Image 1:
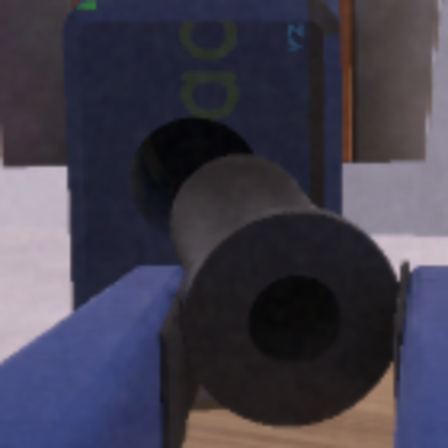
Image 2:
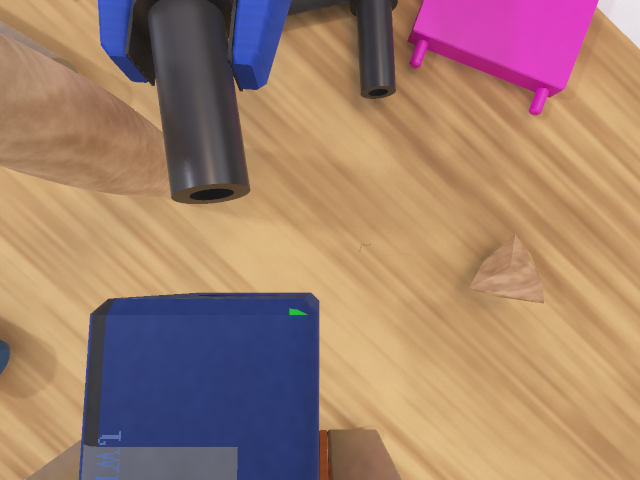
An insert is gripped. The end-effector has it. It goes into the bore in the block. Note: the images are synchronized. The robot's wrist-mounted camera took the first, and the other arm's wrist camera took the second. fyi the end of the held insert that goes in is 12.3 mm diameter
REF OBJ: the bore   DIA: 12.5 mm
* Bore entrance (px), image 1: [194, 180]
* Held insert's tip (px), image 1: [239, 221]
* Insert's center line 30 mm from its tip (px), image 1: [290, 313]
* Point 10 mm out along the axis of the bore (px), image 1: [188, 205]
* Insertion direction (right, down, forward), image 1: [-0.11, -0.20, 0.97]
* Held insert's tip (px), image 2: [212, 194]
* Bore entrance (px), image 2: [240, 295]
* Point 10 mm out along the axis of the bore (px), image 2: [241, 231]
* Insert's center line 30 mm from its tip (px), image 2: [187, 20]
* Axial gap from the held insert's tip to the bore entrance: 15.9 mm
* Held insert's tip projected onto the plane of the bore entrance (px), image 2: [208, 295]
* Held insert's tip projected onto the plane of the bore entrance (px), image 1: [245, 179]
